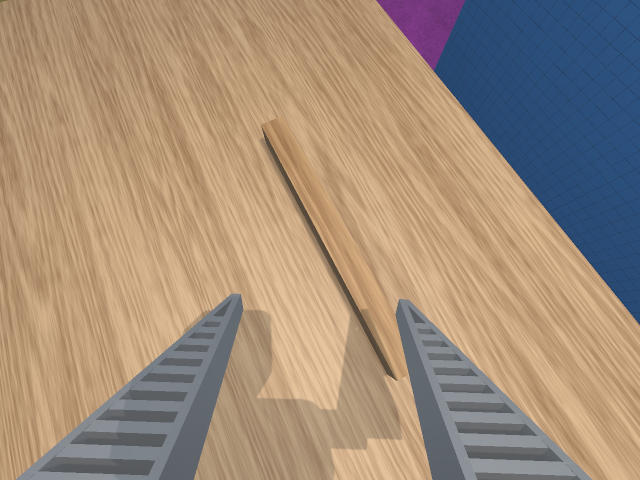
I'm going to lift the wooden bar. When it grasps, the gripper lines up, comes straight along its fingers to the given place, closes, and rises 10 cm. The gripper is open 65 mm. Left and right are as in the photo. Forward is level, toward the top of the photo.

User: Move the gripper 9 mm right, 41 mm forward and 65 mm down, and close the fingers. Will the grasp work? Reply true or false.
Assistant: true

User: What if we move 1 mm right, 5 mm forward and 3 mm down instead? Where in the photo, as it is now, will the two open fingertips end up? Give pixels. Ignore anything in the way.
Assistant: [246, 289] and [396, 294]

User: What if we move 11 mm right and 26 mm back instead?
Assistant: [266, 368] and [431, 374]
